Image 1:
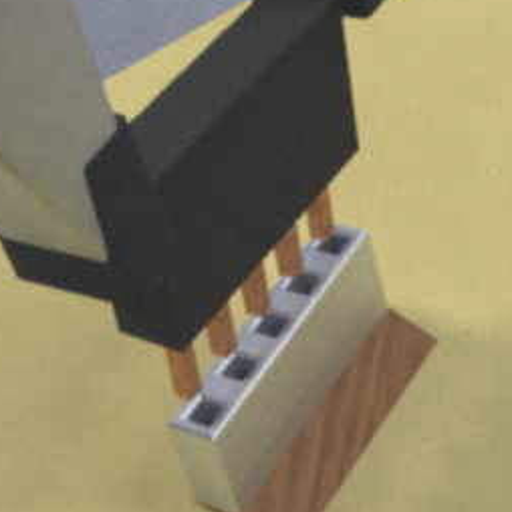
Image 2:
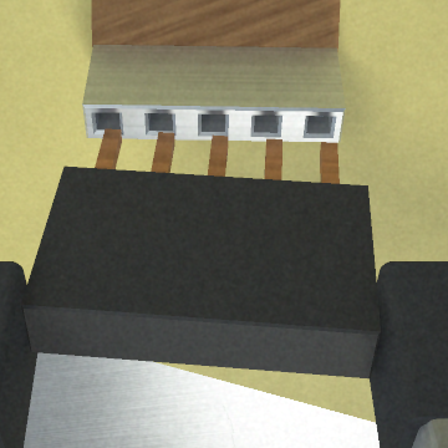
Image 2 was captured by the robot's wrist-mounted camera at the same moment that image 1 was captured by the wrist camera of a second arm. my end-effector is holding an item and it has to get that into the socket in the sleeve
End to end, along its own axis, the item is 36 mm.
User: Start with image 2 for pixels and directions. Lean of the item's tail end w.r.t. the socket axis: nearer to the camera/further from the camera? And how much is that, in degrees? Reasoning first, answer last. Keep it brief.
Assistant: Leading end at [220, 141]
30 mm back along its center line: [202, 303]
If it were straight, that would be at [218, 314]
The difference has a component of 9.3 px nearer to the camera
At about 4.71 px/mm, that's 9.3 / 4.71 = 2.0 mm
Its tail end leans asin(2.0 / 30) = 4° that way, so its leading end points further from the camera
So: Nearer, 4°
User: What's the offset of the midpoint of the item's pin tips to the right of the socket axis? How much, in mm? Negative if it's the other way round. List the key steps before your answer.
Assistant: Leading end at [220, 141], socket at [213, 125]
Gap along the axis ≈ 3.1 mm
Pushed straight in, it lands at [220, 127]
Its miss has a component of 7.0 px to the right
Scale that way ≈ 6.62 px/mm
Offset = 7.0 / 6.62 = 1.1 mm
So: 1.1
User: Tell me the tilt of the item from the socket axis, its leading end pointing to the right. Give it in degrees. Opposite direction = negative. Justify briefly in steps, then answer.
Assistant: Leading end at [220, 141]
30 mm back along its center line: [202, 303]
If it were straight, that would be at [218, 314]
The difference has a component of 16.0 px to the left
At about 8.17 px/mm, that's 16.0 / 8.17 = 2.0 mm
Its tail end leans asin(2.0 / 30) = 4° that way, so its leading end points to the right
So: 4
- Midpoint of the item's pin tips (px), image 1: [258, 310]
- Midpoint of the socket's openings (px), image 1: [270, 322]
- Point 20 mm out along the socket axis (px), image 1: [233, 204]
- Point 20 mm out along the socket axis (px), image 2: [211, 228]
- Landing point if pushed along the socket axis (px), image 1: [264, 327]
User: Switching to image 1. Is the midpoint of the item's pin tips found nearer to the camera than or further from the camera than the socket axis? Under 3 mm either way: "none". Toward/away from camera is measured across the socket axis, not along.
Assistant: none
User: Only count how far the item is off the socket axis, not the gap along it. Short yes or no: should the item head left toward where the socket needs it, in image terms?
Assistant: No
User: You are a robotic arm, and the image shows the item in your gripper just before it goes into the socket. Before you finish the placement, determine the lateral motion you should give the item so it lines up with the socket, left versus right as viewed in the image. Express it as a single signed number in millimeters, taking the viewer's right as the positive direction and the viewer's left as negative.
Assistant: +1.0 mm
